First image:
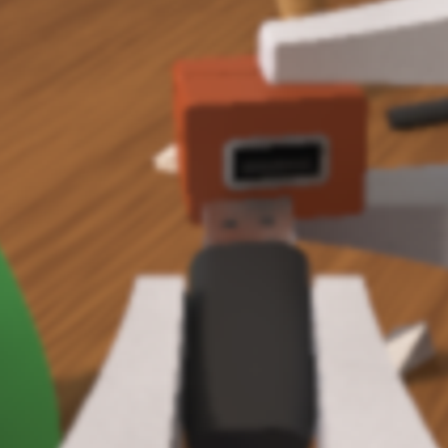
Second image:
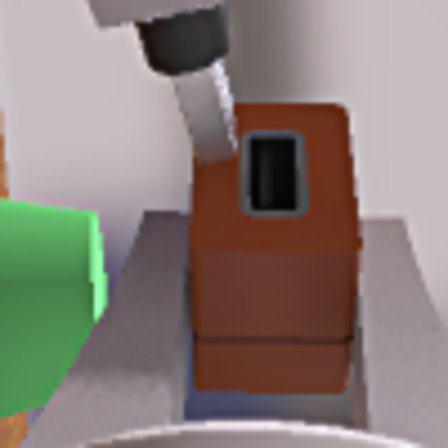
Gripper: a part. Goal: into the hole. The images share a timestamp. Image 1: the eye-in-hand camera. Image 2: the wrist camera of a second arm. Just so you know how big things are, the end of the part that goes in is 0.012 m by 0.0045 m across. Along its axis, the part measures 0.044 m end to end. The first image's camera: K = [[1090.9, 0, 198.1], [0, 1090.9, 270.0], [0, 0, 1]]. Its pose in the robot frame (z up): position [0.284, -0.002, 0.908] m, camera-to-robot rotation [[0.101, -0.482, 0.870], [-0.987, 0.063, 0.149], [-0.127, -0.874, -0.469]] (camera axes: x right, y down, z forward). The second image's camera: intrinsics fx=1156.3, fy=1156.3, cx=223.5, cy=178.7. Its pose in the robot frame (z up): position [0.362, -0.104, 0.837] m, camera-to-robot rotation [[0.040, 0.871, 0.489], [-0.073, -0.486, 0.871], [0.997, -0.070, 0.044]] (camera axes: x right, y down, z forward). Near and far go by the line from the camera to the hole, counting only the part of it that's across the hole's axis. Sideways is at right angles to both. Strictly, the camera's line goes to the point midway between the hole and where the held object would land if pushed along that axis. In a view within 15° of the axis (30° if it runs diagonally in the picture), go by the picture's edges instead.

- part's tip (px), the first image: (249, 211)
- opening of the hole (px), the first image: (277, 162)
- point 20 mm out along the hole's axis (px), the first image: (302, 219)
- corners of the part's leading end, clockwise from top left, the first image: (205, 201), (291, 195), (292, 221), (208, 226)
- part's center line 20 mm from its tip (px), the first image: (249, 306)
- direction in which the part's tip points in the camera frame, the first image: [0.04, -0.65, 0.76]
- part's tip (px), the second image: (216, 135)
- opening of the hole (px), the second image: (273, 172)
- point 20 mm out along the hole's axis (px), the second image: (277, 19)
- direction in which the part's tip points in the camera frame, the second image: [0.24, 0.82, 0.52]
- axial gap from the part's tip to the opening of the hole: 1.9 mm
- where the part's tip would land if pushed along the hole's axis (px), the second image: (216, 148)
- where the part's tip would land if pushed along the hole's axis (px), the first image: (247, 206)

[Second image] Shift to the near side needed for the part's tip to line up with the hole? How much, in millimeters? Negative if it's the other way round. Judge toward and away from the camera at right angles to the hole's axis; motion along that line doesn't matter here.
+4.2

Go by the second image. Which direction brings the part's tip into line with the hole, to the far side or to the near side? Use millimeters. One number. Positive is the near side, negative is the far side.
+4.2

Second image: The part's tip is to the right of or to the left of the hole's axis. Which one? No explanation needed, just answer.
left

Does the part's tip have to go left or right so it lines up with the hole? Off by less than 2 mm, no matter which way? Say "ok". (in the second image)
right

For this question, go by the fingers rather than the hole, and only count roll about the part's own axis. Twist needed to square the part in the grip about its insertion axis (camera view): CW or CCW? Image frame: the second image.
CW

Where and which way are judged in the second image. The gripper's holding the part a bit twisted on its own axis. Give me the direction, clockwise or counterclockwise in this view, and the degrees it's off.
Counterclockwise, 5°

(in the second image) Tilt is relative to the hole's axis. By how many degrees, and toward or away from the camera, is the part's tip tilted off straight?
8 degrees, toward the camera.

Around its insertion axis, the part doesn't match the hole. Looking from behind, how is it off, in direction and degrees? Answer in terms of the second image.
Counter-clockwise by 5°

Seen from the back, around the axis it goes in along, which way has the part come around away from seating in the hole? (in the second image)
Counterclockwise

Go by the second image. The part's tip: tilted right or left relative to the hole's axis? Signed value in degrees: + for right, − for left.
+14

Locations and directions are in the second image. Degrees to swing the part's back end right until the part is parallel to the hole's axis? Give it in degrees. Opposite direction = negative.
+14

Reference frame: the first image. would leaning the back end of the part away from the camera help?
no

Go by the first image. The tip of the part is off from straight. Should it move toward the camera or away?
away
